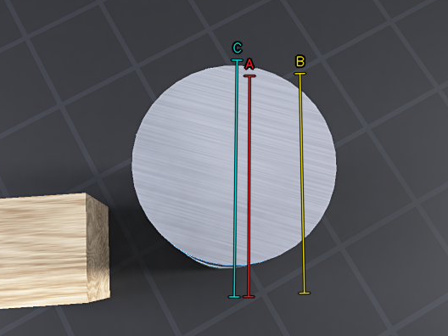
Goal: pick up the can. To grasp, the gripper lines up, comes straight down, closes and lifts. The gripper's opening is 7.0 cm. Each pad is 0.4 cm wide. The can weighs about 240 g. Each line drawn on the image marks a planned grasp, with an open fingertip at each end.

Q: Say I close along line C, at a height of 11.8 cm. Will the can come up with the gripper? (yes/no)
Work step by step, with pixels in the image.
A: Open fingertips: [234, 296] and [236, 60]
Way in: clear.
The fingers overlap it by 1.6 cm from their tips.
Width at the pads: 5.2 cm
Once gripped, the pads press on it head-on.
Weight: about 240 g
Center of mass: [226, 198], 0.1 cm horizontally from the middle of where it's gripped
The pads can hold that.
Answer: yes
